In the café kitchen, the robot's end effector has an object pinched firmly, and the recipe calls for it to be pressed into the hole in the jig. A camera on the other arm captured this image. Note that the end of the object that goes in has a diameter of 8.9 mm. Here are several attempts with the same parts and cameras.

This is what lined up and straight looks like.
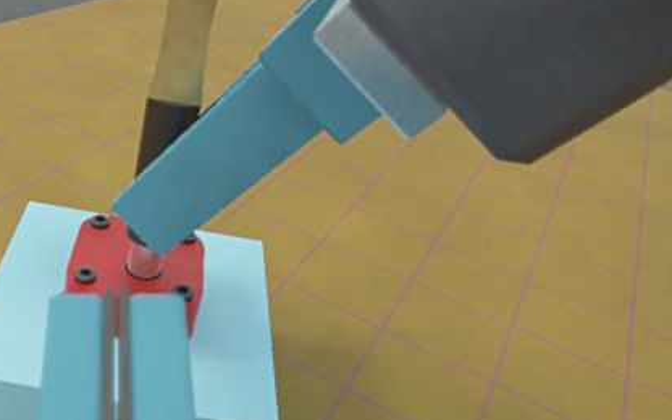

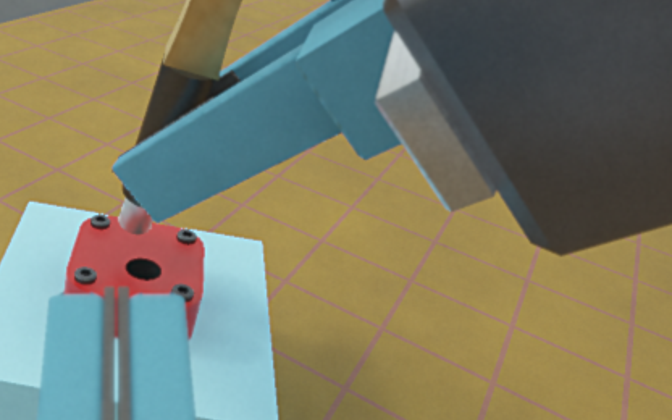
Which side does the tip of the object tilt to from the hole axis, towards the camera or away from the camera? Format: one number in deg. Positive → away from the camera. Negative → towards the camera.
10
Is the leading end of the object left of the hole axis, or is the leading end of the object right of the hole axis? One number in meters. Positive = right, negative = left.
-0.0044
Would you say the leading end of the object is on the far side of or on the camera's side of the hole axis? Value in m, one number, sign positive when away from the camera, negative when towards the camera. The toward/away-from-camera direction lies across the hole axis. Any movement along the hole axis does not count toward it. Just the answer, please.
0.0060
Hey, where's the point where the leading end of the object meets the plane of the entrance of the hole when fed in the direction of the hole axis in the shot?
(129, 253)

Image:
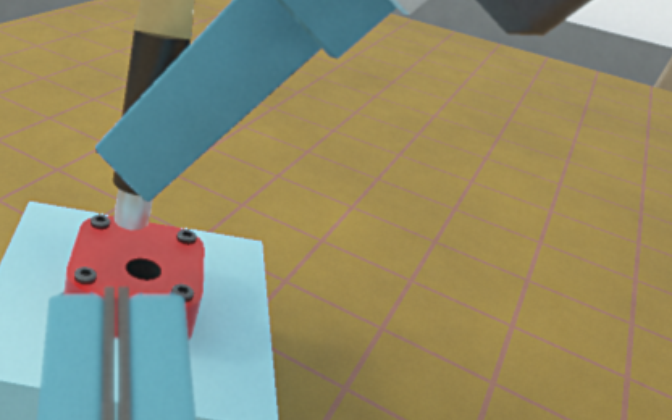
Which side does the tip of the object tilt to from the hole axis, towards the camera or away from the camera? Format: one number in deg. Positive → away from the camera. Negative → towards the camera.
0
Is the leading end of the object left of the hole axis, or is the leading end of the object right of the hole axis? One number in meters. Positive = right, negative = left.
-0.0053
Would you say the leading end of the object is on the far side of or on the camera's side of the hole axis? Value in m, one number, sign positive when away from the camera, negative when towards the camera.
0.0003
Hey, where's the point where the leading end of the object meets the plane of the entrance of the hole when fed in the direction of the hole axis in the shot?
(124, 265)

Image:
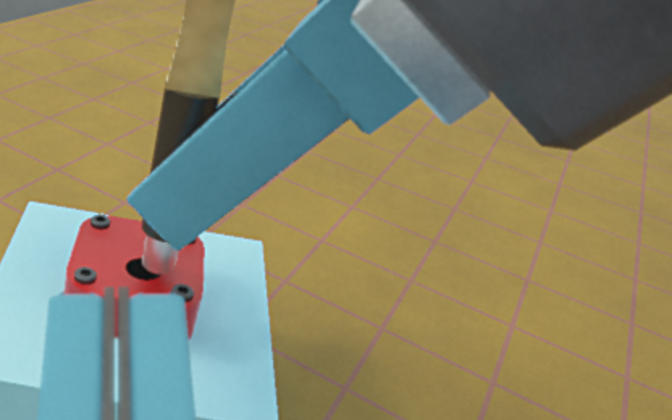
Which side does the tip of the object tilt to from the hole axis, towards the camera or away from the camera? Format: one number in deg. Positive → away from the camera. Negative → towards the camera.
0
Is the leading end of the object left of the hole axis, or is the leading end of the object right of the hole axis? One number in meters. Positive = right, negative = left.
0.0036
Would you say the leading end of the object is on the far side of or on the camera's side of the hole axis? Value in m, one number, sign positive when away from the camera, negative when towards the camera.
-0.0005
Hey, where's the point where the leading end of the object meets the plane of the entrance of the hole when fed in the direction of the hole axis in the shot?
(156, 272)

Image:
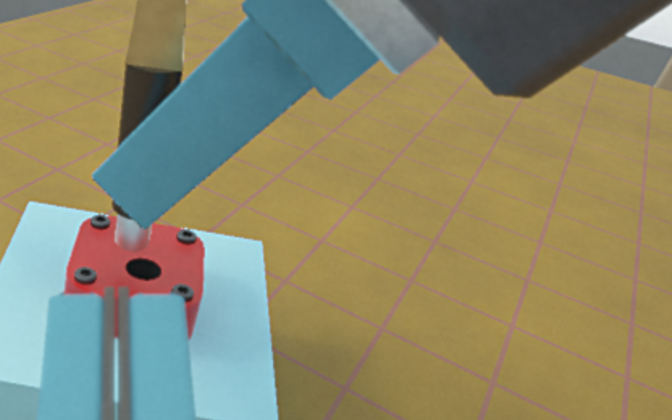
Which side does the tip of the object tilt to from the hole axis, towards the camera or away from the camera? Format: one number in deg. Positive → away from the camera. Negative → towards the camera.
3
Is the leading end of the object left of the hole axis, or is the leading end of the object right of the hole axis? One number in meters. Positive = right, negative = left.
-0.0042
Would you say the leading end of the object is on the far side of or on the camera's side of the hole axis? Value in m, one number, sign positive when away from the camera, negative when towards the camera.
-0.0005
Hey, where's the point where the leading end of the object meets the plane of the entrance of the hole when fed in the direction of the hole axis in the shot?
(127, 267)

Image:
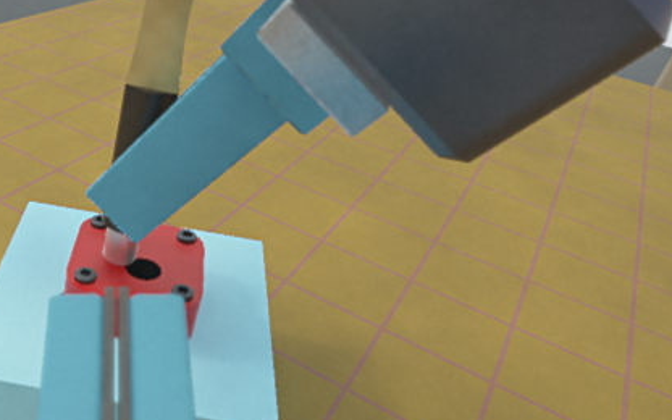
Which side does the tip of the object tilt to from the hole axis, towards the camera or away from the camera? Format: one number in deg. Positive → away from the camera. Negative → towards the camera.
0
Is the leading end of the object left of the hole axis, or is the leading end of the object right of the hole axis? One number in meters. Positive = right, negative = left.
-0.0070
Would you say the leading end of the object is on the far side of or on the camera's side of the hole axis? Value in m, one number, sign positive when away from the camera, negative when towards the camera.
0.0020
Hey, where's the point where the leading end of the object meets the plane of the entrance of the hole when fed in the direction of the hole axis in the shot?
(118, 260)

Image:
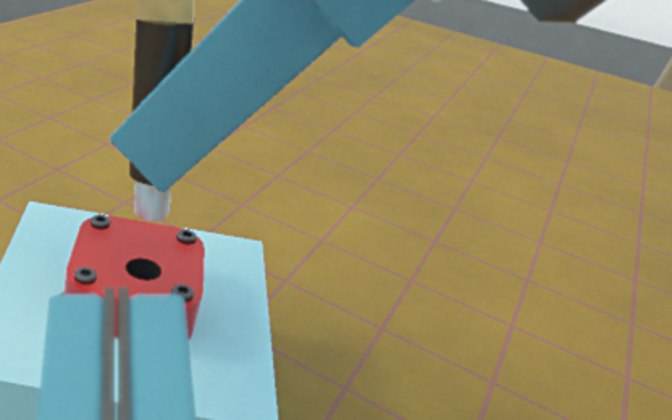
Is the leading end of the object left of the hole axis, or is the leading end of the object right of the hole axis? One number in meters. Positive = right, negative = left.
-0.0006
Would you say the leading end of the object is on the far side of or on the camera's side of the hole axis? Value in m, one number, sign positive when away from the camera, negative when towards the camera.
0.0018
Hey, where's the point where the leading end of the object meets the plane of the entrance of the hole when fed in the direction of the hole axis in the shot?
(142, 264)

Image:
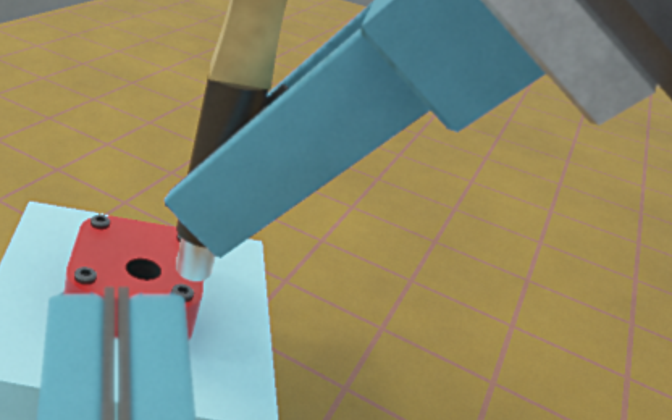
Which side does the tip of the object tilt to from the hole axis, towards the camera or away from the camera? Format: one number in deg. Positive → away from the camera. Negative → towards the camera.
1
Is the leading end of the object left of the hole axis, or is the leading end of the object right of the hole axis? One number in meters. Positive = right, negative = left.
0.0123
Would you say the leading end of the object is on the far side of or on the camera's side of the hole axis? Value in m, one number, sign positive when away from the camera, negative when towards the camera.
-0.0108
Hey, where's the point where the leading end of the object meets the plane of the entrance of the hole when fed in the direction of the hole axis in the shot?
(185, 304)
